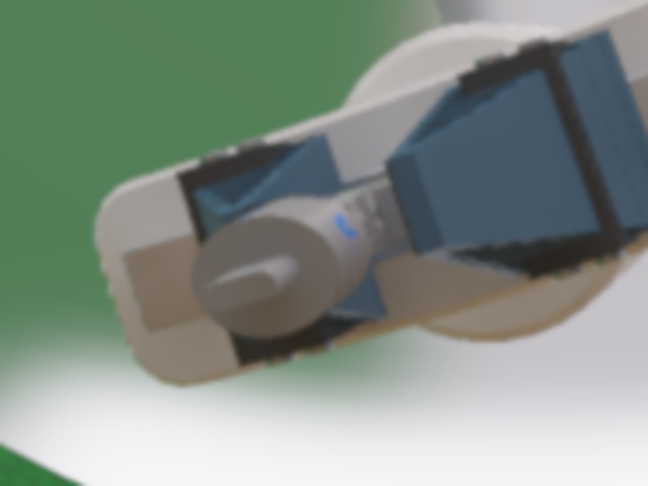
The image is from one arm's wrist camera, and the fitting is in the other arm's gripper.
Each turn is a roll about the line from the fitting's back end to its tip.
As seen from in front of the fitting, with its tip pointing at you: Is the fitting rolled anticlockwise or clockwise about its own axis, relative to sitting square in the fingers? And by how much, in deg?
0 degrees
